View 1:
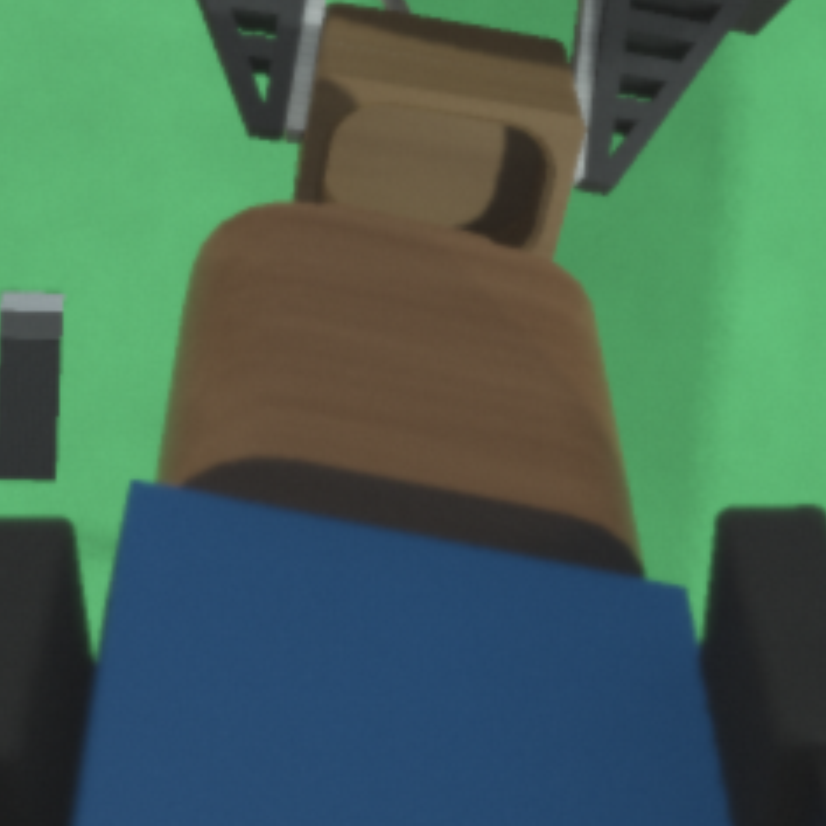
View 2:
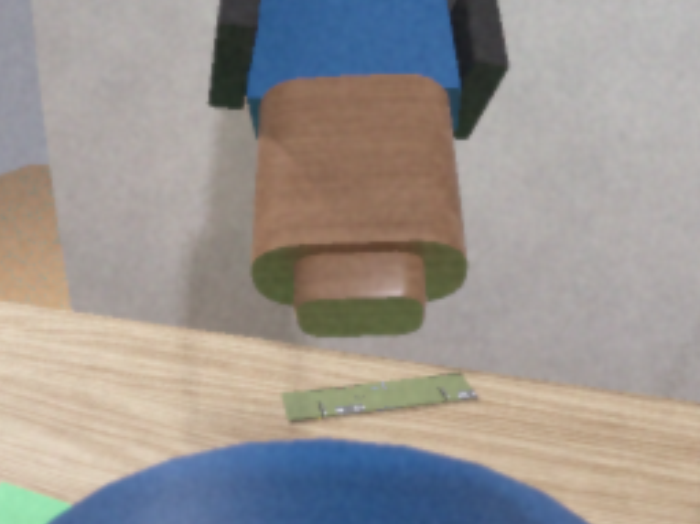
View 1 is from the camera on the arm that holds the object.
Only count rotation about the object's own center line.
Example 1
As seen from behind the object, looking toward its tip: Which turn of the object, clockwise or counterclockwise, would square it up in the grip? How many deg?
counterclockwise, 15.3°

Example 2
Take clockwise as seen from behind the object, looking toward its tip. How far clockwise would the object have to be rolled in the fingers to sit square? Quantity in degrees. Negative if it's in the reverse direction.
-15.3

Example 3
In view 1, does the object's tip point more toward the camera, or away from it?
away

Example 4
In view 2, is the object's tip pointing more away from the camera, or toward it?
toward

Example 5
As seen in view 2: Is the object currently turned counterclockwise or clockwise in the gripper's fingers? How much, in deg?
counterclockwise, 15.3°
